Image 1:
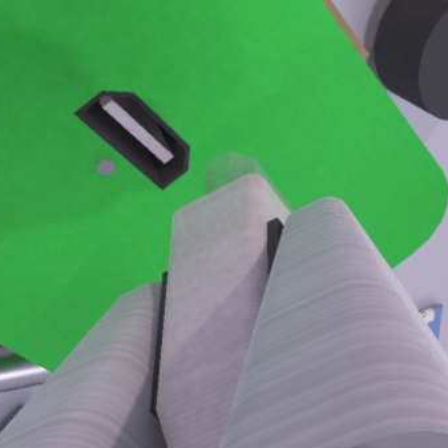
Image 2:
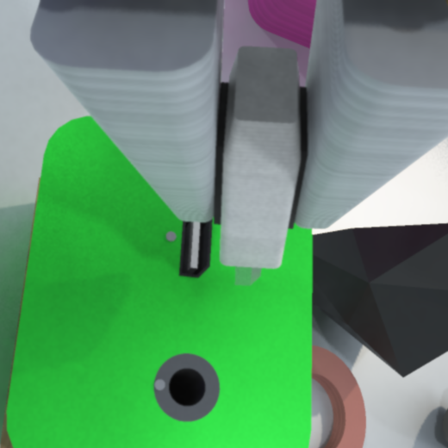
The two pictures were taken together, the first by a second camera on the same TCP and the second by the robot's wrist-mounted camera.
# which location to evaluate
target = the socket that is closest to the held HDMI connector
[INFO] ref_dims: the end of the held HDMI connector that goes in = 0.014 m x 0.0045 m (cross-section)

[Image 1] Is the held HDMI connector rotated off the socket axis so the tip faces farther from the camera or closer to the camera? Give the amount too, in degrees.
Farther, 12°
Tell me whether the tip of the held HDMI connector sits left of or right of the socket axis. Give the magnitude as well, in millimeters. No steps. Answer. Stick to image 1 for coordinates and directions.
Right, 8 mm
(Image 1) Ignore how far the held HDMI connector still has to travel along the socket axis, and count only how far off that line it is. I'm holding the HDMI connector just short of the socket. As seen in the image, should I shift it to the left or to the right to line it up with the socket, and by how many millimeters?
To the left, 8 mm
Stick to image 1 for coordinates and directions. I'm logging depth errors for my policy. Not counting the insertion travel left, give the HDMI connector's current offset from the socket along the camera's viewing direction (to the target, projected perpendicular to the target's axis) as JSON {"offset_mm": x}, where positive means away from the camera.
{"offset_mm": 4}
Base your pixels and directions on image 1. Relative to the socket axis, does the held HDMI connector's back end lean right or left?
Left
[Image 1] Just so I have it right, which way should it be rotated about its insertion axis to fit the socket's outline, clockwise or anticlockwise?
Anticlockwise
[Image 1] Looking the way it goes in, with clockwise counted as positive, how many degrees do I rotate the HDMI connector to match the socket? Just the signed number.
-3
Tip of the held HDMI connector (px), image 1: (260, 198)
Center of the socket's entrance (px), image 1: (141, 137)
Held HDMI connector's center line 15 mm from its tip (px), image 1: (262, 288)
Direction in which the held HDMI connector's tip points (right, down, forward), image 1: [-0.11, -0.68, 0.73]
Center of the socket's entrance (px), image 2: (196, 240)
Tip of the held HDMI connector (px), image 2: (248, 253)
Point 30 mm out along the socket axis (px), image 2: (238, 182)
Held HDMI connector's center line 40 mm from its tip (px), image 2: (266, 88)
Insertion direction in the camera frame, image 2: [-0.27, 0.29, 0.92]
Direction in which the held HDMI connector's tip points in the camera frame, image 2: [-0.03, 0.54, 0.84]
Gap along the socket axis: 13 mm
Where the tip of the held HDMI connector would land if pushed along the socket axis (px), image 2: (229, 272)
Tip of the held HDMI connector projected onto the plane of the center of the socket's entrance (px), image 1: (220, 127)
